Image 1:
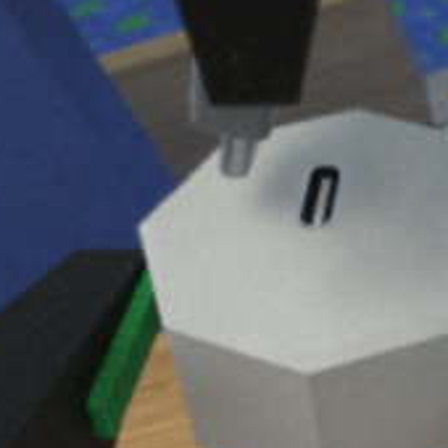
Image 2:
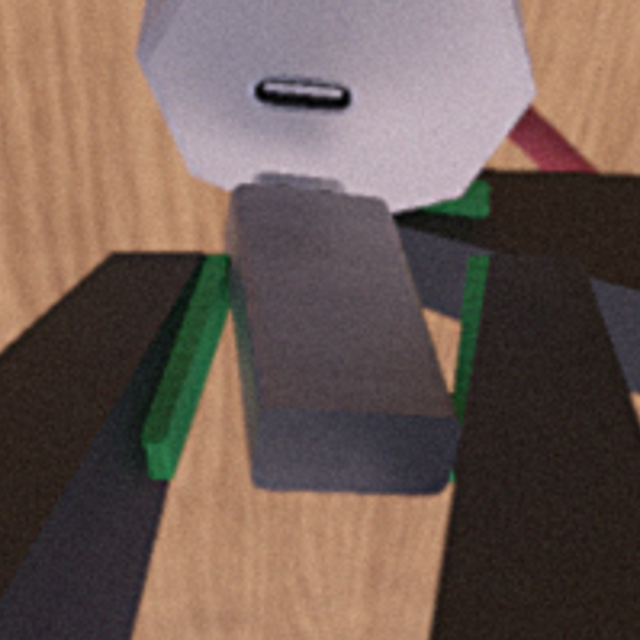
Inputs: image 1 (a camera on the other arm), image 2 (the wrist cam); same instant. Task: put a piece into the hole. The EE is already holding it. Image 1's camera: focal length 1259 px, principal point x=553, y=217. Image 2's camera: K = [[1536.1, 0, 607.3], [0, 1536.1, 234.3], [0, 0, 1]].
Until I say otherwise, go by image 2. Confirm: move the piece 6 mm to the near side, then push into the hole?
Not yet. Swing the piece's tail end 6.0° left and 13.3° to the far side, pivoting on its tip. Roll it 4.5° counterclockwise, as seen from its tail end. Then make that move, and guide it straight in.

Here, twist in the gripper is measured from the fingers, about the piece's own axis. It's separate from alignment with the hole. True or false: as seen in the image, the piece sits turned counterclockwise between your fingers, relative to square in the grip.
False

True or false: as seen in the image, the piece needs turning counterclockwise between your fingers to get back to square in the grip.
True
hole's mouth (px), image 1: x=320, y=194
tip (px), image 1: x=242, y=148
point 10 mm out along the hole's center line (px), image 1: x=306, y=103
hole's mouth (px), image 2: x=303, y=94
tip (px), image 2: x=298, y=186
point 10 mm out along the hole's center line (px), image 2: x=301, y=163
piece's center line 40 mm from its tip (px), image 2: x=354, y=442
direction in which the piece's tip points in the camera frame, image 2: [-0.27, -0.45, 0.85]
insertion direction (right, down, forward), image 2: [-0.13, -0.64, 0.76]
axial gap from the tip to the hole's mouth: 5 mm
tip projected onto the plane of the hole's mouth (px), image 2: x=299, y=150
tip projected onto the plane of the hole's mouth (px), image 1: x=252, y=195
